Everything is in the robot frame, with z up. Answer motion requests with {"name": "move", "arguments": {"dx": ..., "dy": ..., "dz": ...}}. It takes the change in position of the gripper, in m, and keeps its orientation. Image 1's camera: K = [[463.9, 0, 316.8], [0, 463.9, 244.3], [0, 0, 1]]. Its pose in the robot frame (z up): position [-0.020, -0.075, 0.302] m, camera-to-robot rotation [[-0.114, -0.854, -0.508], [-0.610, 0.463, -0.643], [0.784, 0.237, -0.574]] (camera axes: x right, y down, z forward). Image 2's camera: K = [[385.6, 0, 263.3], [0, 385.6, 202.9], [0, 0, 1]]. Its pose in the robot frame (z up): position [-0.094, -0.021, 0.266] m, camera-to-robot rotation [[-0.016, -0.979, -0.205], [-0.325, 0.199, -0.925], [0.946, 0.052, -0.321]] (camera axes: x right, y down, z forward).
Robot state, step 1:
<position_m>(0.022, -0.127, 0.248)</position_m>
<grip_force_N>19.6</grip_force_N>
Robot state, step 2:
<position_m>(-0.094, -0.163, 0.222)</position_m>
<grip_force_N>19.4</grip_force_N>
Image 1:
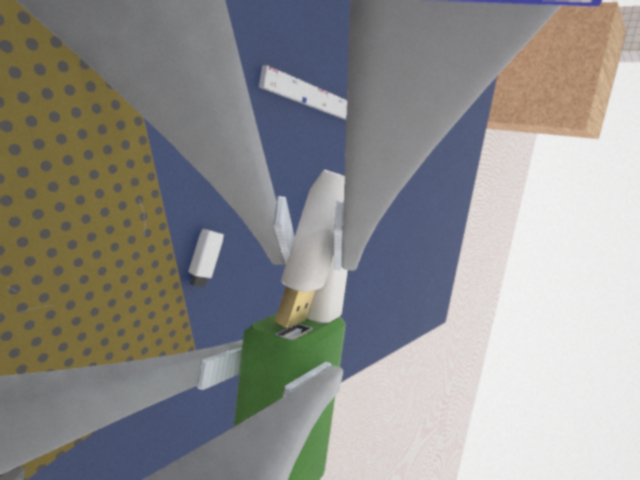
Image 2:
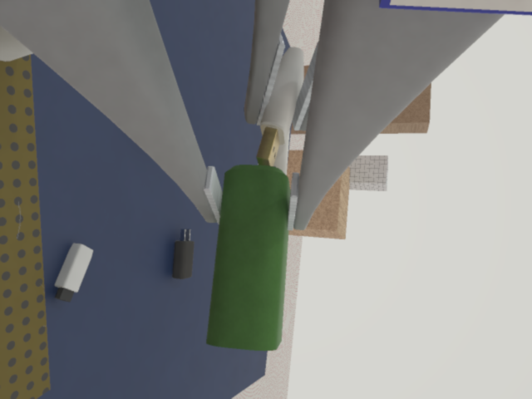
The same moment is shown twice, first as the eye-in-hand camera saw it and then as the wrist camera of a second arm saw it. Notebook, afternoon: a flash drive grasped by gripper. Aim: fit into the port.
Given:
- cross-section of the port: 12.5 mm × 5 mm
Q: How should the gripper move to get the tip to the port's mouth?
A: {"name": "move", "arguments": {"dx": -0.002, "dy": 0.001, "dz": 0.002}}

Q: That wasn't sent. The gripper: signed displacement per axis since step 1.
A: (-0.116, -0.036, -0.026)
